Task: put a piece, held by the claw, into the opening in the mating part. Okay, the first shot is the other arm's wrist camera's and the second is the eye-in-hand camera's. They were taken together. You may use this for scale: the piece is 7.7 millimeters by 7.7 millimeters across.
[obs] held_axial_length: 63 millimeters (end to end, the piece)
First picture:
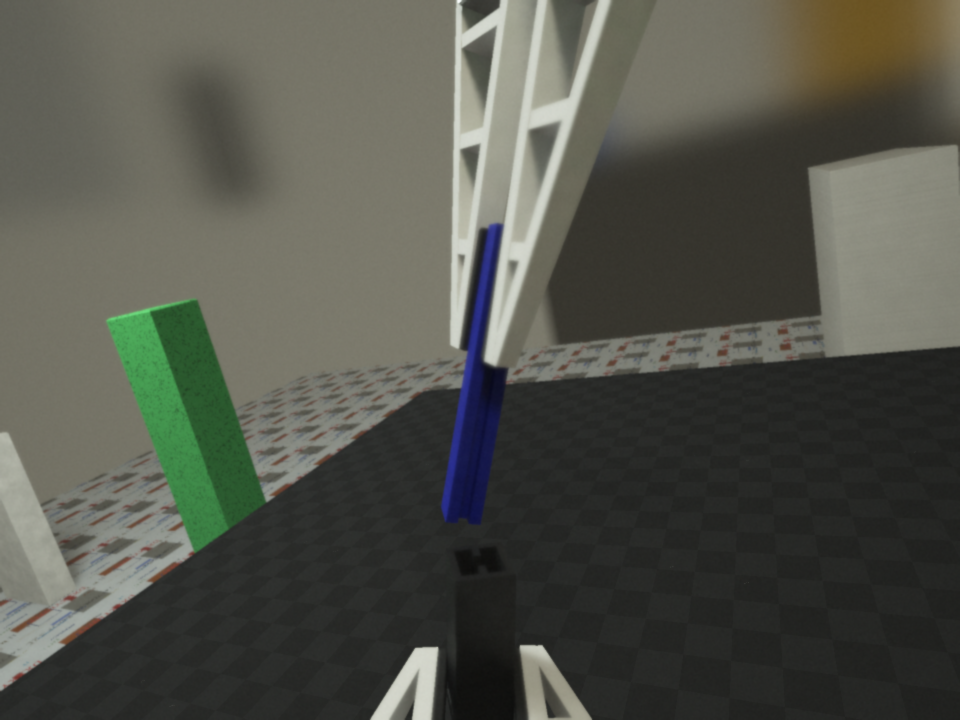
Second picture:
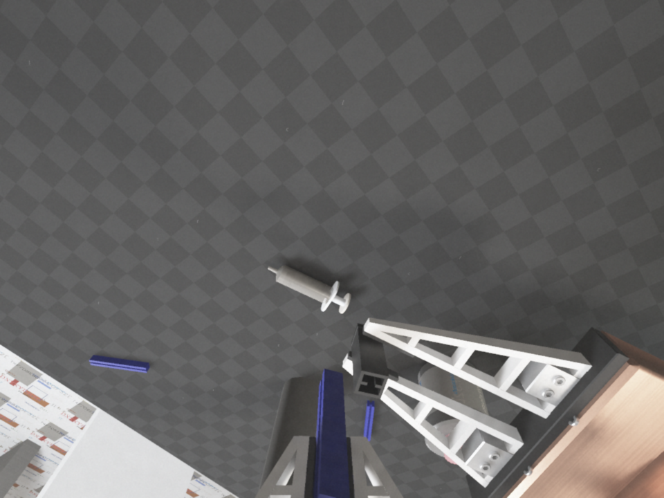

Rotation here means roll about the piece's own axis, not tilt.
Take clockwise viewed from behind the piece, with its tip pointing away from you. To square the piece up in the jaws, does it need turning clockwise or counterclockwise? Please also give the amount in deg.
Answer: 15 degrees counterclockwise
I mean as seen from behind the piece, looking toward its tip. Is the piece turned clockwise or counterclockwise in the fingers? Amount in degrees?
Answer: 15 degrees clockwise
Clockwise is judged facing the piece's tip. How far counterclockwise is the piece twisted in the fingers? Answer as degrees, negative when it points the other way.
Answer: +15
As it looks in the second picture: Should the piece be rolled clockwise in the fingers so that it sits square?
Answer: No
